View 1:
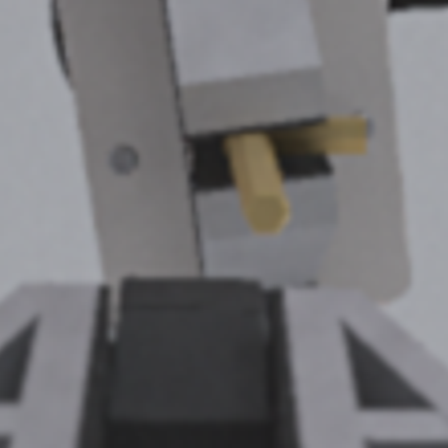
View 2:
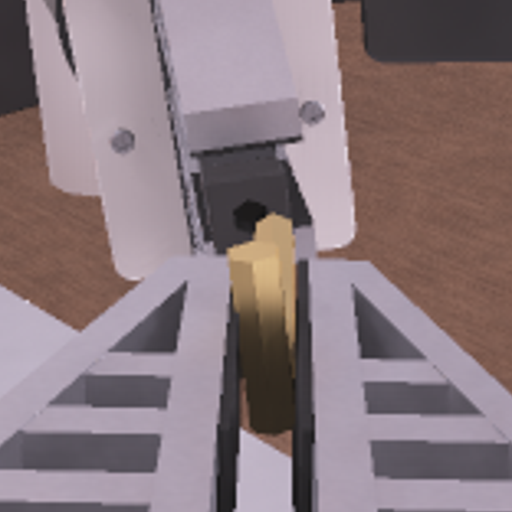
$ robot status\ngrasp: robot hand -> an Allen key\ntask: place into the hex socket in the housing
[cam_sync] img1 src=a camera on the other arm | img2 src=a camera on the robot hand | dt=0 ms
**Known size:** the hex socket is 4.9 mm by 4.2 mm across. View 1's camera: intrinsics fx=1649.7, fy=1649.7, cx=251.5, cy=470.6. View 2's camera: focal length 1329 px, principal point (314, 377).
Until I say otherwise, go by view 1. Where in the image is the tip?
(266, 213)
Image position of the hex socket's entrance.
(190, 336)
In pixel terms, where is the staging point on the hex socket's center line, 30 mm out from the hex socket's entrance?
(192, 202)
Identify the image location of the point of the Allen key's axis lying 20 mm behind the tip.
(255, 168)
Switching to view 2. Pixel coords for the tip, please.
(274, 231)
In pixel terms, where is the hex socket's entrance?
(251, 217)
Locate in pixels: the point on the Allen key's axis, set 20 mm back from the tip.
(273, 309)
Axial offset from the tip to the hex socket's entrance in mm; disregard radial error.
24.6 mm
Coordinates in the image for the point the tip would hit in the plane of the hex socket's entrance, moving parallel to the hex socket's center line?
(252, 165)
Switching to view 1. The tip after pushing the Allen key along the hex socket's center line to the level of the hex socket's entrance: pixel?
(277, 325)
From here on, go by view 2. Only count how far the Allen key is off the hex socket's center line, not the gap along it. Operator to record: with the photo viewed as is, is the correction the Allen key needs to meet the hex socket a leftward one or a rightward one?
Leftward
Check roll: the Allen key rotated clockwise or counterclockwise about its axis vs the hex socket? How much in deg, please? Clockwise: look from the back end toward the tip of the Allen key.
1° clockwise
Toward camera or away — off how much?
6.4 mm toward the camera.
